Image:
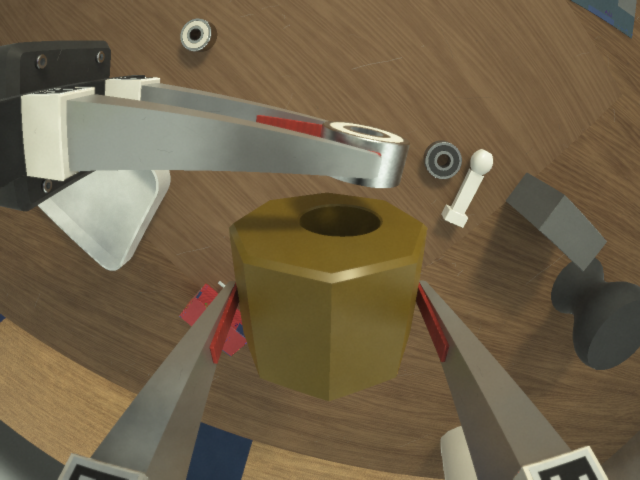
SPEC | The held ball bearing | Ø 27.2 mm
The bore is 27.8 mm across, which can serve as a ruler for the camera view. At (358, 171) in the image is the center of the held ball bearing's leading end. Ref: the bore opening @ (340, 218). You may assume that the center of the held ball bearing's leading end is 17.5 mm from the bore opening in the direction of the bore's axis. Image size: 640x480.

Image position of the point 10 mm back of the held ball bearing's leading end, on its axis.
(364, 141)
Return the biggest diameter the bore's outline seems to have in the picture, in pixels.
81 px
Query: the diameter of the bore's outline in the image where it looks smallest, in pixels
31 px
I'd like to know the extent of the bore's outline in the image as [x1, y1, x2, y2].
[299, 204, 380, 235]
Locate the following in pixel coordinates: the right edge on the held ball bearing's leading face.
(399, 180)
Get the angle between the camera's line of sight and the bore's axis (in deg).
68°
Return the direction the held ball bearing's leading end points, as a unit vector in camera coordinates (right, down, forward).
[-0.17, 0.87, 0.46]
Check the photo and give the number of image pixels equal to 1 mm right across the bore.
2.9
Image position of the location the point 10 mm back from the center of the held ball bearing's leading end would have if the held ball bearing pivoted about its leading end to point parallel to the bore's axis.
(359, 140)
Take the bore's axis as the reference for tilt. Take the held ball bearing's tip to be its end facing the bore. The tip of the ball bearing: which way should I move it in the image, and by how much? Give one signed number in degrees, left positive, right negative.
-10°
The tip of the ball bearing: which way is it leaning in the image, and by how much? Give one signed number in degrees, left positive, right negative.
10°
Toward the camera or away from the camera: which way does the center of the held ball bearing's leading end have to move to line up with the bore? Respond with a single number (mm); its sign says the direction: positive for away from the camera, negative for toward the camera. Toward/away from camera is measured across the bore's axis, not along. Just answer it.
3.6
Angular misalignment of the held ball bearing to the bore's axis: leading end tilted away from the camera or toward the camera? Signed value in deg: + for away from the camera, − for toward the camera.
1
